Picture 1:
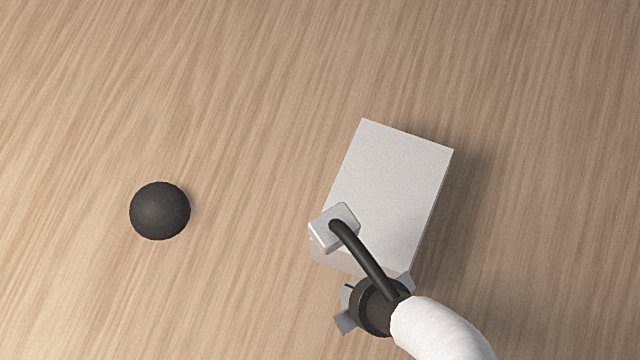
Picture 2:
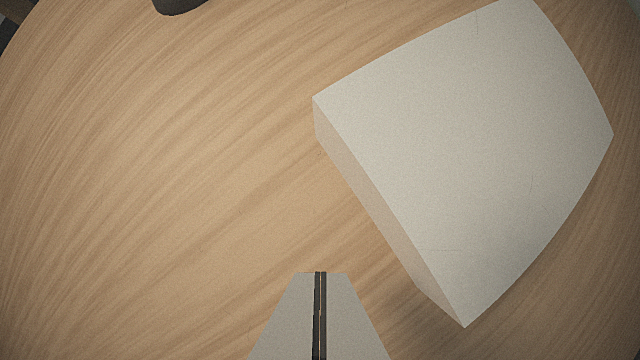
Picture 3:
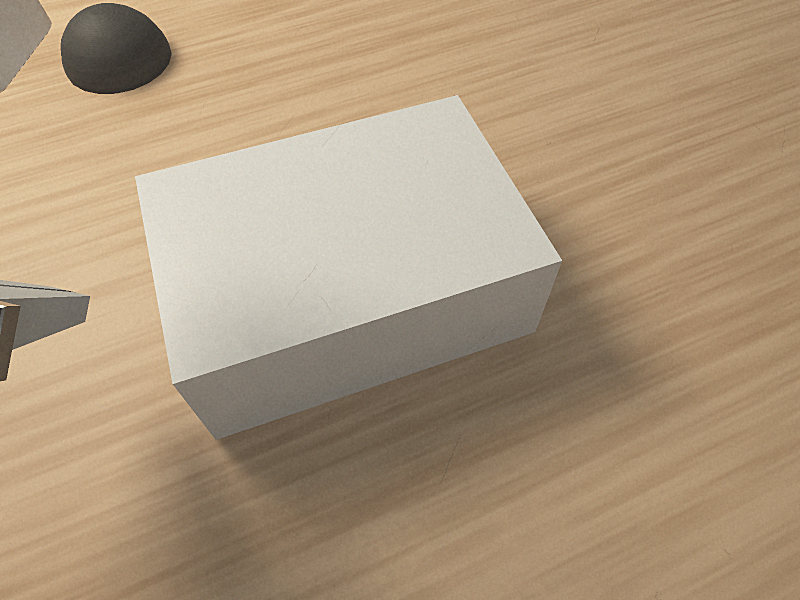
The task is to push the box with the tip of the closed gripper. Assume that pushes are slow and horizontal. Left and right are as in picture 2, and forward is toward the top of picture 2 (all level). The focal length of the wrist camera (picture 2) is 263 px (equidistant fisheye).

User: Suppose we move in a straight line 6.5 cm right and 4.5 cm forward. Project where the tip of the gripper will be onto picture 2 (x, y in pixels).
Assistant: (479, 157)

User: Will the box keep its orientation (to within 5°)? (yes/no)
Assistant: yes

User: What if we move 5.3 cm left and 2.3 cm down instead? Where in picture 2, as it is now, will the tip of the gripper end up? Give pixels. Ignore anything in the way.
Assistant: (208, 259)

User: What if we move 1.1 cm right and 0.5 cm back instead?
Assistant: (351, 293)
